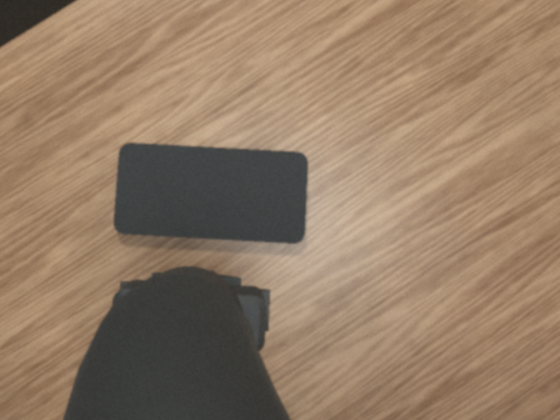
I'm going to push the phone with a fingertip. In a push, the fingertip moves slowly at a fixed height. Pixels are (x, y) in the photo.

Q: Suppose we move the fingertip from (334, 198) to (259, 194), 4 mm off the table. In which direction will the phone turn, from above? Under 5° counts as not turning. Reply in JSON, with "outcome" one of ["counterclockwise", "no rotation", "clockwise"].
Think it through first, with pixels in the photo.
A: In the photo, it goes mostly left.
The center of mass is at (211, 192).
The push's line passes through the center of mass.
Pushing left, through the center of mass, slides it with almost no turn.
Answer: {"outcome": "no rotation"}
